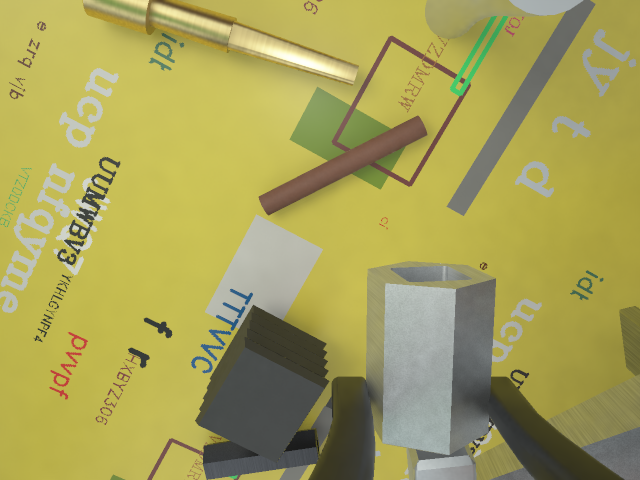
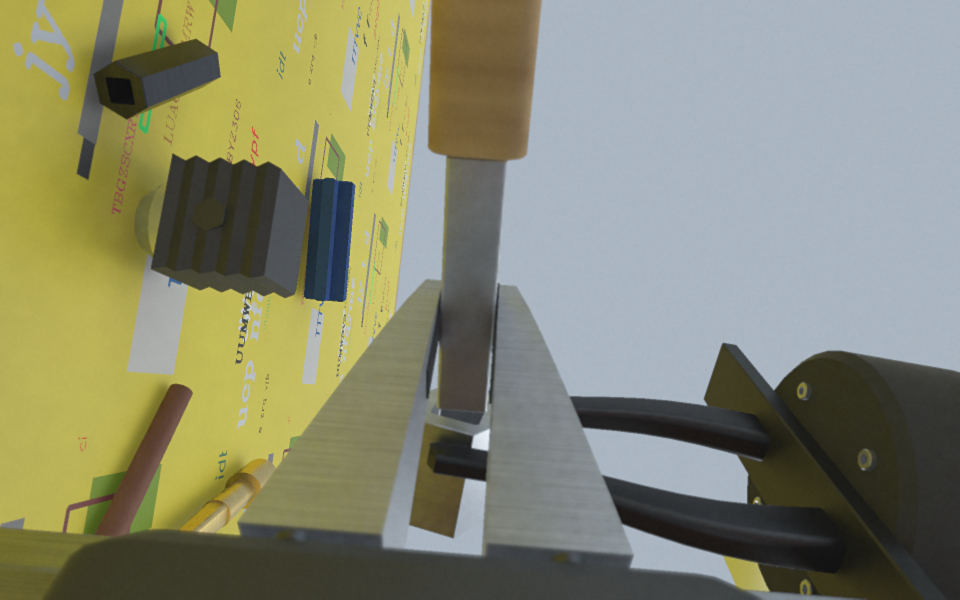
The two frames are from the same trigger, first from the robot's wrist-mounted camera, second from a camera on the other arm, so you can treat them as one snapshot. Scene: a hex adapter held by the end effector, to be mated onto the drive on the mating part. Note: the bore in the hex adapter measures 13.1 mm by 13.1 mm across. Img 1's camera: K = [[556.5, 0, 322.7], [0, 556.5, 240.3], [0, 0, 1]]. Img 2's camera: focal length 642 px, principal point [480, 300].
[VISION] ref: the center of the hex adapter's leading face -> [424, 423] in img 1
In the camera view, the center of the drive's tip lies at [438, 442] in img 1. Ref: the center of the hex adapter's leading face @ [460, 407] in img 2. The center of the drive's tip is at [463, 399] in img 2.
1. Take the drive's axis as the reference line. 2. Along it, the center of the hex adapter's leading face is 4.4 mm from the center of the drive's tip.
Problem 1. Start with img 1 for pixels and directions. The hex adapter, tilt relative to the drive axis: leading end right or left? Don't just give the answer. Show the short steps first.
Leading end at [424, 423]
30 mm back along its center line: [428, 285]
If it were straight, that would be at [414, 290]
The difference has a component of 15.4 px right
At about 5.09 px/mm, that's 15.4 / 5.09 = 3.0 mm
Its rear end leans asin(3.0 / 30) = 6° that way, so its leading end points left
Answer: Left
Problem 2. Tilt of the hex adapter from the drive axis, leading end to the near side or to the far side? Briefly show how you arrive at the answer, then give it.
Leading end at [424, 423]
30 mm back along its center line: [428, 285]
If it were straight, that would be at [414, 290]
The difference has a component of 6.5 px to the far side
At about 1.8 px/mm, that's 6.5 / 1.8 = 3.6 mm
Its rear end leans asin(3.6 / 30) = 7° that way, so its leading end points to the near side
Answer: Near side
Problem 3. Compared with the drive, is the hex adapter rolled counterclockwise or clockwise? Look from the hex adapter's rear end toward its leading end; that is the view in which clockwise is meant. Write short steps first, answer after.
Across its leading end, its midline runs from [373, 428] to [474, 419]
Matched to the drive, that would run from [371, 423] to [477, 423]
So it's rolled about 11° counterclockwise
Answer: Counterclockwise
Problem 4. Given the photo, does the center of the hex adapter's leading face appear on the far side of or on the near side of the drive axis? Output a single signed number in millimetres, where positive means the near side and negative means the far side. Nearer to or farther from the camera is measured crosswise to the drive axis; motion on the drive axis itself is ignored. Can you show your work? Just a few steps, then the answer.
Img 1: leading end at [424, 423], drive at [438, 442]
Img 2: leading end at [460, 407], drive at [463, 399]
Let g be the gap along the axis, d the offset away from img 1's camera, and s the offset to the right in img 1
s ≈ -2.6 mm
In img 1 it looks 3.8 mm out along the axis: 0.81 g + 0.58 d + 0.01 s = 3.8
In img 2 it looks -0.6 mm across the axis (right is positive): -0.99 d + 0.11 s = -0.6
Solving: g = 4.5 mm, d = 0.3 mm
Answer: -0.3
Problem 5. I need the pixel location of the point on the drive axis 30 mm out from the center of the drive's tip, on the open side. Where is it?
[428, 311]
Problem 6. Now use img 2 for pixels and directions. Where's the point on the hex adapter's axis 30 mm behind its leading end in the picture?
[443, 499]
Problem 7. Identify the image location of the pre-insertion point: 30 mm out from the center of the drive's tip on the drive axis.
[457, 487]
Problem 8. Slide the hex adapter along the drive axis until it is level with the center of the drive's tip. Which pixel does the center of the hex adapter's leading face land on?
[461, 393]
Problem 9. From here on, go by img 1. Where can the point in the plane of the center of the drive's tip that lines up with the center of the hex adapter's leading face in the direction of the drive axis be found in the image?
[426, 441]
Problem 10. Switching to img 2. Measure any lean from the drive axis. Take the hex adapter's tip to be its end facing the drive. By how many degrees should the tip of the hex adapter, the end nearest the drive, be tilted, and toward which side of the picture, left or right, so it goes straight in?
6° to the left
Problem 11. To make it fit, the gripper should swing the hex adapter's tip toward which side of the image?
Left
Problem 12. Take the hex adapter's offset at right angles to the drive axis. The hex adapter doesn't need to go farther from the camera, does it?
No, it doesn't.
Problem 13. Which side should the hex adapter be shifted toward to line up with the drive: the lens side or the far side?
the lens side
